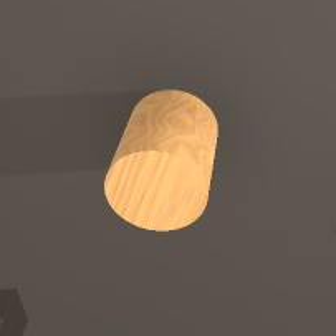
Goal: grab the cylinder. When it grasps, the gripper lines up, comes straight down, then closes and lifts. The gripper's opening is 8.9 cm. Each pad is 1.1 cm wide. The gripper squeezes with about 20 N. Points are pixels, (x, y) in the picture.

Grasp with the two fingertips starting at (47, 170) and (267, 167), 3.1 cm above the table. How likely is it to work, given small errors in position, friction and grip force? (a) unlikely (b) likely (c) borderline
b
